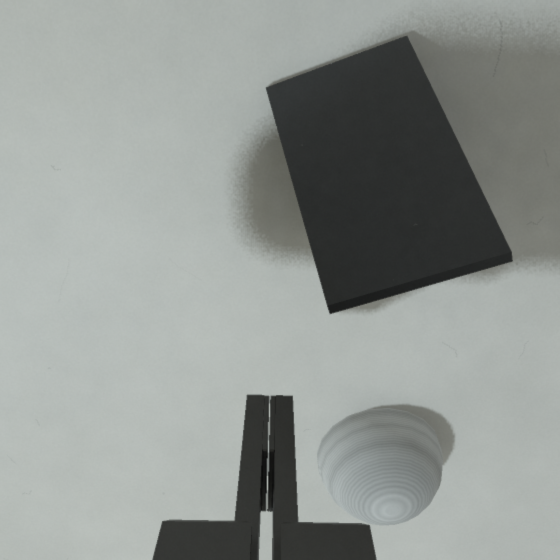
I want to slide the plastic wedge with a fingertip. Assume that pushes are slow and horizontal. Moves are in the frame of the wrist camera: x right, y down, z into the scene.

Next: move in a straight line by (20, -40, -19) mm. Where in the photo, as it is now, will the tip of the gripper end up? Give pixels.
(371, 250)

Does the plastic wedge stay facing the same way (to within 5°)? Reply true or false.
false

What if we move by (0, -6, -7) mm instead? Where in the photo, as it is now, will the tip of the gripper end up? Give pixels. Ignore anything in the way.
(268, 409)

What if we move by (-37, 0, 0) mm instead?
(110, 424)
